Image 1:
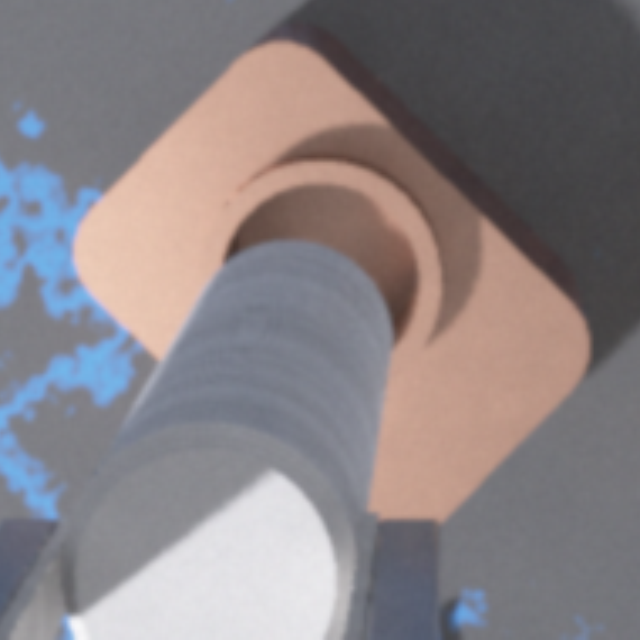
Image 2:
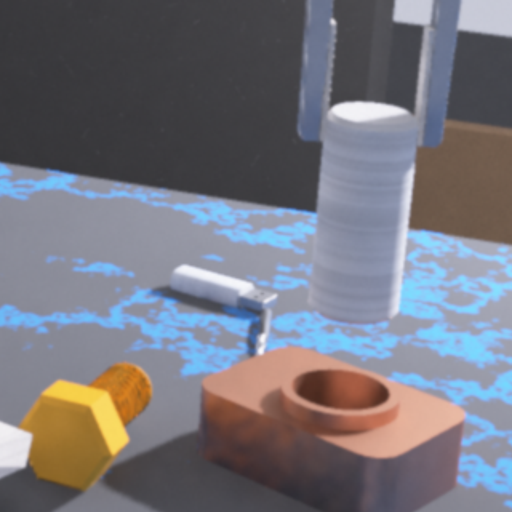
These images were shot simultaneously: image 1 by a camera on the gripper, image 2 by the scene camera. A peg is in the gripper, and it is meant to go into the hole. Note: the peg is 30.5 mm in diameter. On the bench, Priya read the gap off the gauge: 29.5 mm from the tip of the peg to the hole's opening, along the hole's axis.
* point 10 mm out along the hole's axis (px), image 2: (343, 362)
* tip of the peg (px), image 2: (352, 310)
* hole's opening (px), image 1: (319, 282)
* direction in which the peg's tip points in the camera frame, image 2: [-0.08, 0.96, 0.28]
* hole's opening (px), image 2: (340, 389)

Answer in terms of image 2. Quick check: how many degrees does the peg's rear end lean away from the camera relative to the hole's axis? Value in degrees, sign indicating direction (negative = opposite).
0.0
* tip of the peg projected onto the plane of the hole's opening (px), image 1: (313, 276)
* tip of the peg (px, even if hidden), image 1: (291, 337)
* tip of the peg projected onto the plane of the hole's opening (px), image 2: (344, 390)

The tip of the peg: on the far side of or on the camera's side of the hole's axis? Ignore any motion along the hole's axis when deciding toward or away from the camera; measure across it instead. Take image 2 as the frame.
camera's side

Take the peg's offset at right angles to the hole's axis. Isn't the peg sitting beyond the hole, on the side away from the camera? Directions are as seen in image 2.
No
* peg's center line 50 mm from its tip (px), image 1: (236, 492)

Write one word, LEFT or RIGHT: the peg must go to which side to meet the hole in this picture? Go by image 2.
LEFT
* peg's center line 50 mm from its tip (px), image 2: (367, 169)

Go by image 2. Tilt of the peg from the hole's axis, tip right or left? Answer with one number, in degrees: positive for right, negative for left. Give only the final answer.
0.0
